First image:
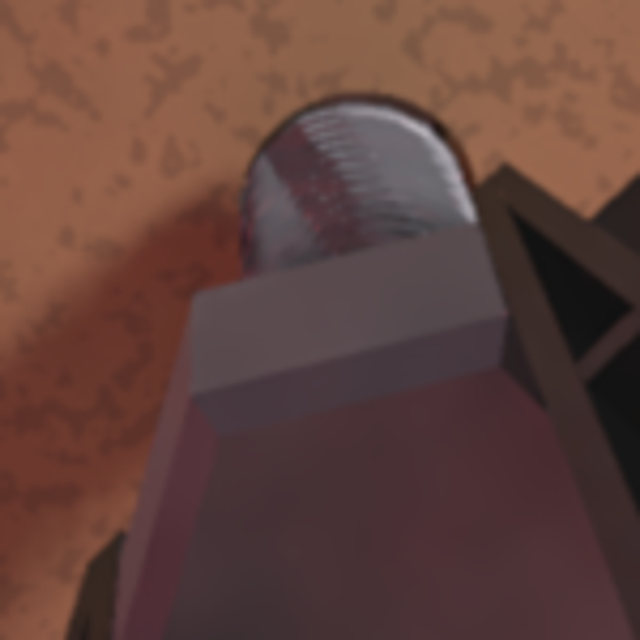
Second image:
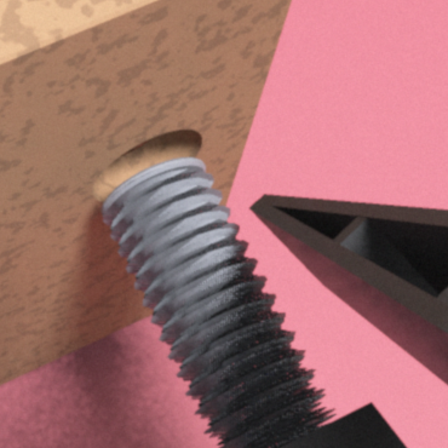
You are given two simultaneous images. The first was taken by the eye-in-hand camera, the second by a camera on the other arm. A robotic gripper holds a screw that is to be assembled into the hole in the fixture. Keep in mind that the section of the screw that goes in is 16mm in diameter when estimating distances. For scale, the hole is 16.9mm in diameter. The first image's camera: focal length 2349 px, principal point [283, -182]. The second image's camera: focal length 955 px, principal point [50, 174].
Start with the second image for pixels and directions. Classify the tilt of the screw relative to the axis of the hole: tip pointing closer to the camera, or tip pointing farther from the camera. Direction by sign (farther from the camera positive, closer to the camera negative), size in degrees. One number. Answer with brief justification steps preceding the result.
If it were straight, the screw would be seen about 69° from end-on
It's seen about 70° from end-on
Its tail end leans 70 - 69 = 1° farther from the camera, so its tip points closer to the camera
=> -1
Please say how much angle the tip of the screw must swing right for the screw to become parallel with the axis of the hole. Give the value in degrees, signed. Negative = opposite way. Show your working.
Tip at [151, 186]
30 mm back along its center line: [254, 392]
If it were straight, that would be at [265, 386]
The difference has a component of 12.3 px left
At about 8.16 px/mm, that's 12.3 / 8.16 = 1.5 mm
Its tail end leans asin(1.5 / 30) = 3° that way, so its tip points right
=> -3
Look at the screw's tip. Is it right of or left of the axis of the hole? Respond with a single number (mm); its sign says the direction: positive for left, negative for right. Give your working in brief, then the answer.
Tip at [151, 186], hole at [147, 167]
Gap along the axis ≈ 2.9 mm
Pushed straight in, it lands at [141, 169]
Its miss has a component of 6.4 px left
Scale that way ≈ 7.34 px/mm
Offset = 6.4 / 7.34 = 0.9 mm
=> 0.9
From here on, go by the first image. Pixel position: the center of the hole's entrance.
[359, 208]
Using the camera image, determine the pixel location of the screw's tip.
[354, 212]
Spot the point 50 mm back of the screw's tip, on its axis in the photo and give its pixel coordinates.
[407, 545]
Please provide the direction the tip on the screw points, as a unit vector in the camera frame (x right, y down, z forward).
[-0.02, -0.15, 0.99]
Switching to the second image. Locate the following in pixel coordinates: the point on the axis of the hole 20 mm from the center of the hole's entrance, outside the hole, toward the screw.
[219, 292]
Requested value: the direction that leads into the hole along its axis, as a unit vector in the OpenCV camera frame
[-0.42, -0.81, 0.41]
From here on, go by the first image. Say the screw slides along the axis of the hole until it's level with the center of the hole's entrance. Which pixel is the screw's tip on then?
[350, 199]
